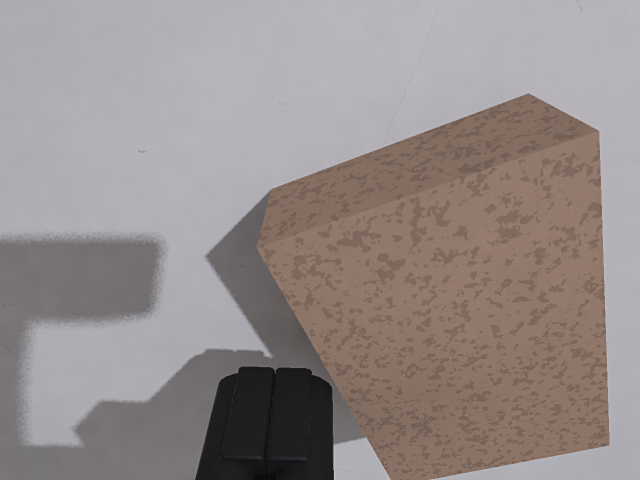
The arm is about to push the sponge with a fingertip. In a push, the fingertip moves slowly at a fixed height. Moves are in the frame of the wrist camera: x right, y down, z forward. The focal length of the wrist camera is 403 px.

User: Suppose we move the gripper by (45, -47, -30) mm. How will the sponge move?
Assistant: It slides, and turns clockwise by about 40° (seen from above).
